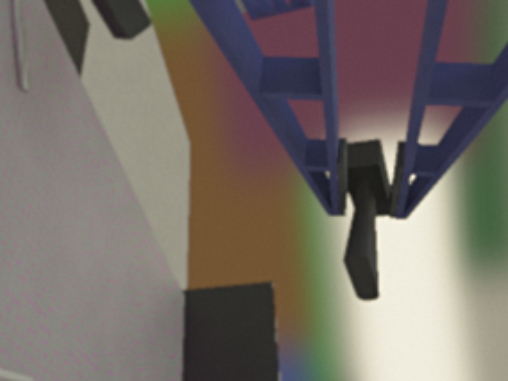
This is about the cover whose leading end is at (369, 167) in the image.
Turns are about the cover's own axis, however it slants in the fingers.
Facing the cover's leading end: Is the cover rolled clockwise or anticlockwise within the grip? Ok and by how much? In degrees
Clockwise, 13°
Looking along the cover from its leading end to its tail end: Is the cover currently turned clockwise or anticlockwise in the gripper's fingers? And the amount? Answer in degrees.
Clockwise, 13°
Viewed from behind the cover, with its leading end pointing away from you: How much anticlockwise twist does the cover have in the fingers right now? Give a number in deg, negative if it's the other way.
13
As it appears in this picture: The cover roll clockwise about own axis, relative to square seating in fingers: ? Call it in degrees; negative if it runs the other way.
-13
